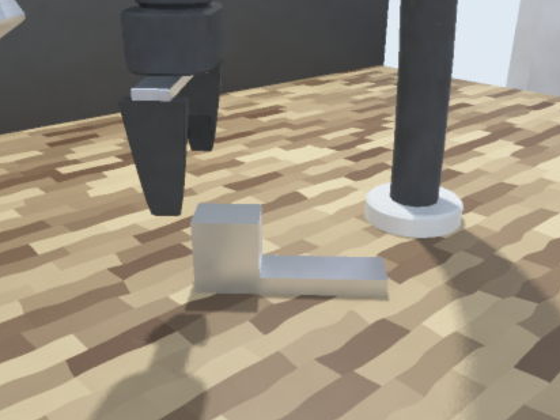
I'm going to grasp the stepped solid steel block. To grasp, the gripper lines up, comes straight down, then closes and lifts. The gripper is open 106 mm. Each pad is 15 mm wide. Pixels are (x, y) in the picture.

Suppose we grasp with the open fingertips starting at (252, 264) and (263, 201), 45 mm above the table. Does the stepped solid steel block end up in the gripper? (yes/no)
yes
